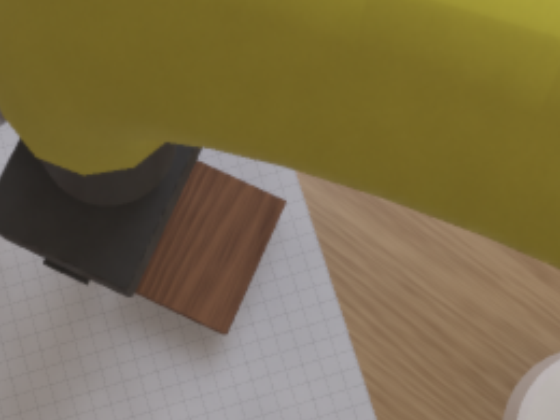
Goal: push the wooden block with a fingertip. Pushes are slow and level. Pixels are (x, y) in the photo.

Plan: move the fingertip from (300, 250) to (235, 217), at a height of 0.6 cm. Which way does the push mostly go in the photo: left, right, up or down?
left

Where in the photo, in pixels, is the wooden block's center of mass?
(206, 247)

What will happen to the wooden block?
It slides, and turns counterclockwise by about 25° (seen from above).
